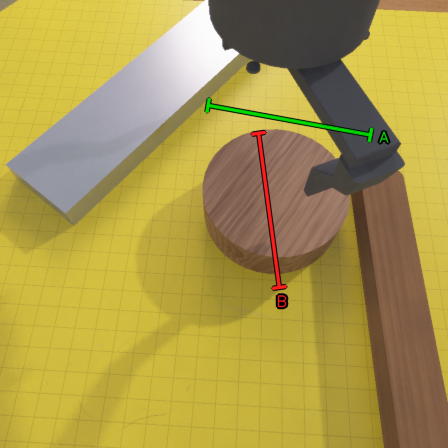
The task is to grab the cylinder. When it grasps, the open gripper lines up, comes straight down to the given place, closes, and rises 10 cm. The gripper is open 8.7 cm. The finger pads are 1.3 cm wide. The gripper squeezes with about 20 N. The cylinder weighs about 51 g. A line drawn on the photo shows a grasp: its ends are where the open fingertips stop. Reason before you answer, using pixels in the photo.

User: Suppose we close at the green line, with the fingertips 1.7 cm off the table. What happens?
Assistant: Open fingertips: (208, 105) and (370, 134)
Way in: clear.
Between the pads: nothing. They close 0.5 cm to the side of it.
Answer: The fingers miss it, and close on air.
